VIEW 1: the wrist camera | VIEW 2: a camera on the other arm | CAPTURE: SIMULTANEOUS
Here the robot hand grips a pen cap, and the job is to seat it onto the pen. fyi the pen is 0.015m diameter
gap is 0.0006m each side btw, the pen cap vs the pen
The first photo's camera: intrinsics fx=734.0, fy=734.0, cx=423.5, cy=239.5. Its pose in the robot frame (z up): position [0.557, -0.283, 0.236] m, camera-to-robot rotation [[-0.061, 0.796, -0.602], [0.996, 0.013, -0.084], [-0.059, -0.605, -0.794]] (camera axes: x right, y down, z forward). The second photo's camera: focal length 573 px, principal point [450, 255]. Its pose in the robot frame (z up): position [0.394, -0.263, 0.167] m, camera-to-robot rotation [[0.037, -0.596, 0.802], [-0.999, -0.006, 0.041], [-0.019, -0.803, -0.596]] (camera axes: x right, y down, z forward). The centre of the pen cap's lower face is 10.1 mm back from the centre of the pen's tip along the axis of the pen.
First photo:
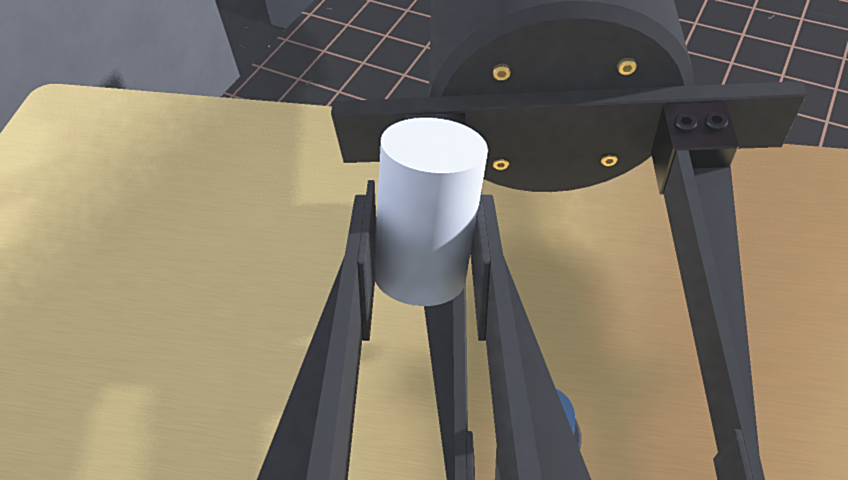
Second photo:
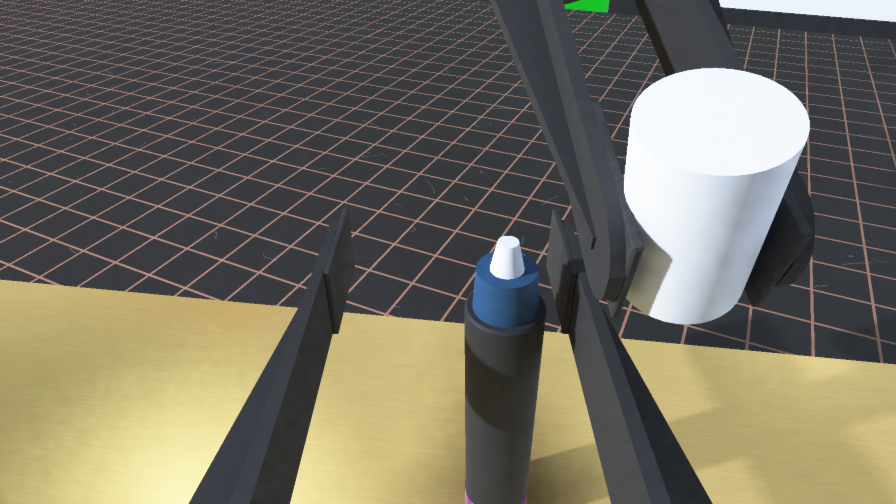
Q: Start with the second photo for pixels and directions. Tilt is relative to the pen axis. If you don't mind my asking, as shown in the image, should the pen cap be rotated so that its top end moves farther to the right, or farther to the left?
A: Its top end should move 4° farther to the right.
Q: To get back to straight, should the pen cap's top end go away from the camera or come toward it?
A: Away
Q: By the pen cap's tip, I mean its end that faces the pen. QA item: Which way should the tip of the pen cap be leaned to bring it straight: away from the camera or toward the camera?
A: The tip should be leaned 17° toward the camera.
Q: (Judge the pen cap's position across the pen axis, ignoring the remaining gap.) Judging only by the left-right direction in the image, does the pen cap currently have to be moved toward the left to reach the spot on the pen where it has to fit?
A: Yes
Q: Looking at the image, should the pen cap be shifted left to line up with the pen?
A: Yes
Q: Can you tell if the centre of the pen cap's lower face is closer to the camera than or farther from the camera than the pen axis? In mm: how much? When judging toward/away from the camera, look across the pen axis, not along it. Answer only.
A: closer, 16.4 mm
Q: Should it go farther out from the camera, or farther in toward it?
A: Farther out from the camera, 16.4 mm.
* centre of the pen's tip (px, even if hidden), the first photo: [544, 399]
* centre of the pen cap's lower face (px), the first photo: [419, 275]
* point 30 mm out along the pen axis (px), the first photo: [557, 322]
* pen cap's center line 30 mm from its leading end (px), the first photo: [433, 153]
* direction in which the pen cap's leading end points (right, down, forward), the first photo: [-0.09, 0.79, 0.61]
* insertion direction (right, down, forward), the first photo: [0.06, 0.61, 0.79]
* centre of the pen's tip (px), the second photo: [508, 241]
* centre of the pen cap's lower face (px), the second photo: [677, 273]
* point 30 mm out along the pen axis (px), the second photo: [515, 103]
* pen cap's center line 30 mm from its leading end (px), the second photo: [713, 131]
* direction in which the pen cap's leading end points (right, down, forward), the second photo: [0.16, 0.61, 0.78]
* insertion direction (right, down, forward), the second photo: [0.02, 0.80, 0.60]
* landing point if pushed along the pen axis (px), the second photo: [664, 318]
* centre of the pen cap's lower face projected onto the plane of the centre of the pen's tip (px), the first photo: [422, 300]
